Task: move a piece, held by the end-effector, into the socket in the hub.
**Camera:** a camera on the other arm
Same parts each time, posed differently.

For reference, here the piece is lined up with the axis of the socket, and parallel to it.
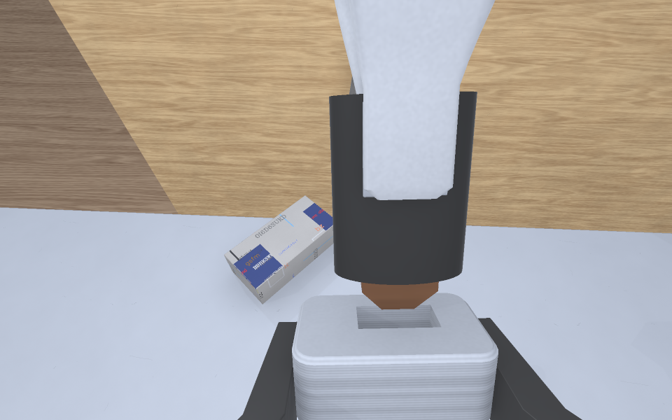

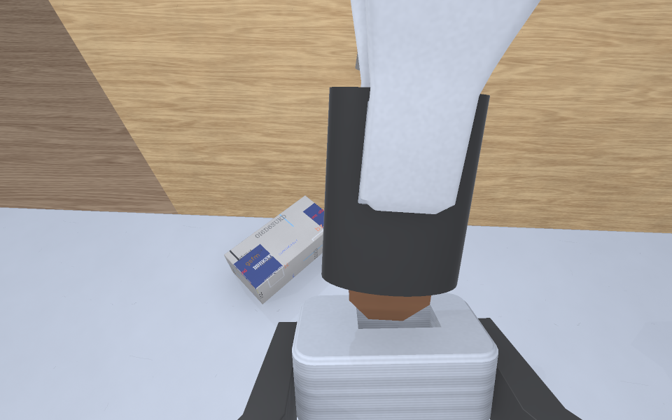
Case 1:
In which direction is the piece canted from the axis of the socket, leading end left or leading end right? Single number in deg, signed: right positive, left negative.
-5
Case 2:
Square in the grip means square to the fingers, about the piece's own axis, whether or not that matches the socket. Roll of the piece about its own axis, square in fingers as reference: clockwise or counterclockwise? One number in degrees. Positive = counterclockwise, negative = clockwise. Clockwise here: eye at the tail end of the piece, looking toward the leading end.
-1
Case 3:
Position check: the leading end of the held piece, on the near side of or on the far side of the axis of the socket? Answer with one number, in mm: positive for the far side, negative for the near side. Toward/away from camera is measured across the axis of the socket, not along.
-4.7
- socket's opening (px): (396, 316)
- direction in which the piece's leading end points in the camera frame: [-0.05, 0.96, 0.29]

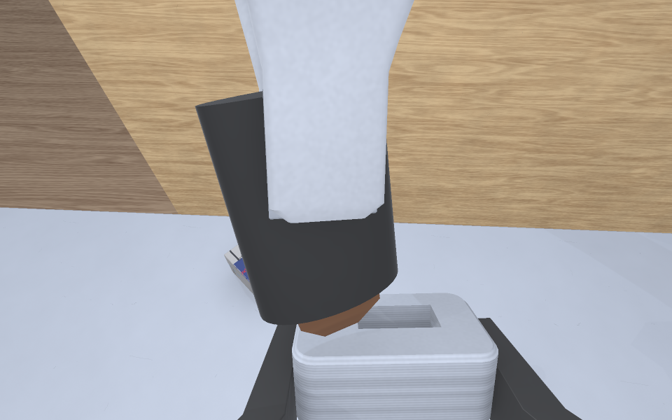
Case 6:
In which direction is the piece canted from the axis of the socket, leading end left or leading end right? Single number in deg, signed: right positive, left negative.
6
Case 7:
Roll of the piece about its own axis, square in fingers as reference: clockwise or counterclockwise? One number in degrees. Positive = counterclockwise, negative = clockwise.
8
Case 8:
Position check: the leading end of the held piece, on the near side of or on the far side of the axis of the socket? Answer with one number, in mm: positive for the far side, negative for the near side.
-9.6
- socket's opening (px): (396, 316)
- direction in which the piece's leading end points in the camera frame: [0.15, 0.90, 0.41]

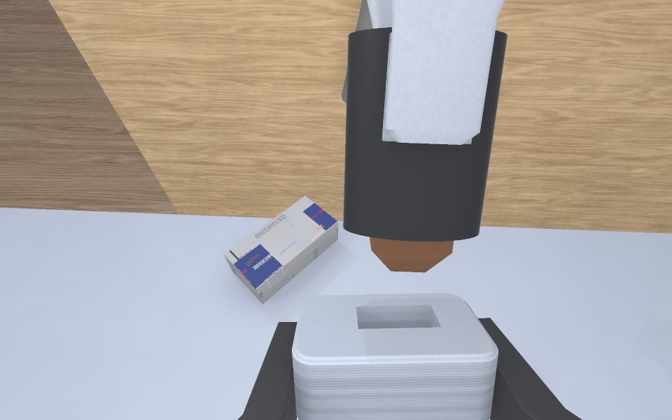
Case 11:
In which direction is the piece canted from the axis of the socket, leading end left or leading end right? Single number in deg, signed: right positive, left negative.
-3
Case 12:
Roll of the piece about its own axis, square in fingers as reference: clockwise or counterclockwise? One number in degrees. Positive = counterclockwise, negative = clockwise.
-4
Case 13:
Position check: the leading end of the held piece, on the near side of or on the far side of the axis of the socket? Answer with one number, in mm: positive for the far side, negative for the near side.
-0.9
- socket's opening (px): (396, 316)
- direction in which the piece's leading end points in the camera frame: [-0.02, 0.96, 0.27]

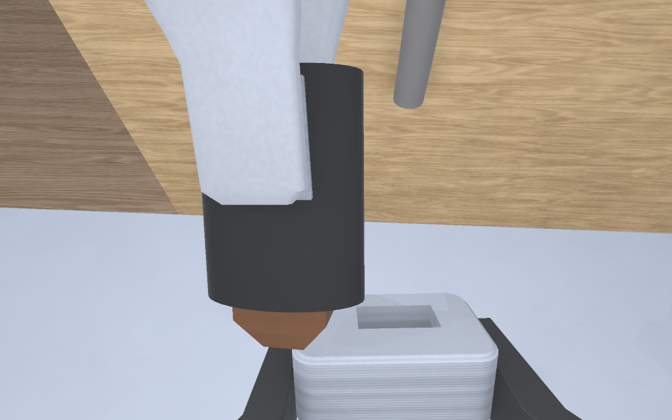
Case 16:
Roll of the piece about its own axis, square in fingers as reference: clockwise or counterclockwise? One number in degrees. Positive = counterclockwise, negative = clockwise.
0
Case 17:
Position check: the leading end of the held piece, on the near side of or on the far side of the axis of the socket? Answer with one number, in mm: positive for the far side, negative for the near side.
-16.6
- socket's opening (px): (396, 316)
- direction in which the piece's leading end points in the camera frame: [0.02, 0.99, 0.12]
